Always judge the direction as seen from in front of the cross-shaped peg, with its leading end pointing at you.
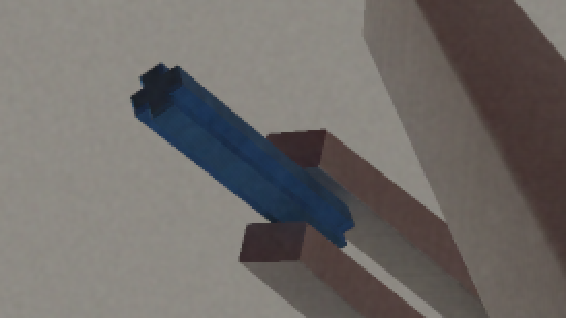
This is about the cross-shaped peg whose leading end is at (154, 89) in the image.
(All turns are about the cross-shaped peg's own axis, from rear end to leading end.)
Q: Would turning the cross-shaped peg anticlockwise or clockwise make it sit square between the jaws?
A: Clockwise

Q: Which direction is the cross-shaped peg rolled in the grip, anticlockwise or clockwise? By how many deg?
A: 31° anticlockwise
